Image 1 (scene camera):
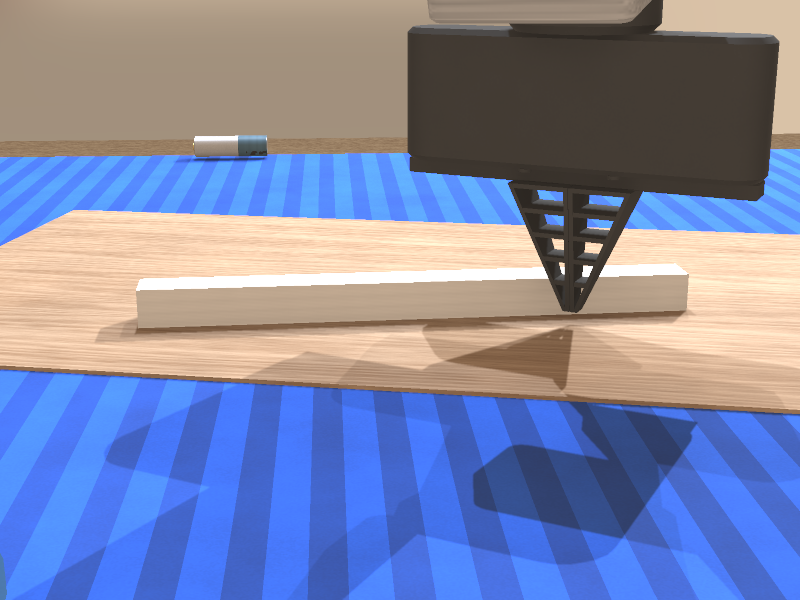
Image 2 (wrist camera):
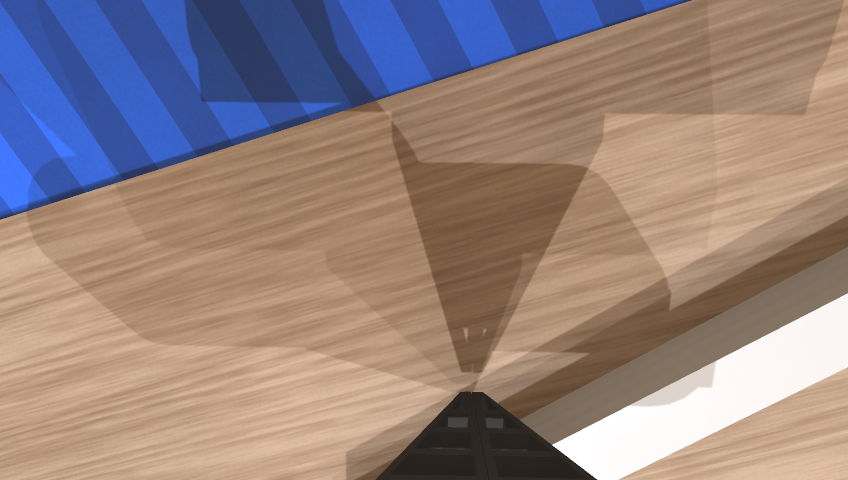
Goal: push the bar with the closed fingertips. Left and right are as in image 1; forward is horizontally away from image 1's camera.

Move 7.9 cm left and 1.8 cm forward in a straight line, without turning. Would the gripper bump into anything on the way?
Yes.
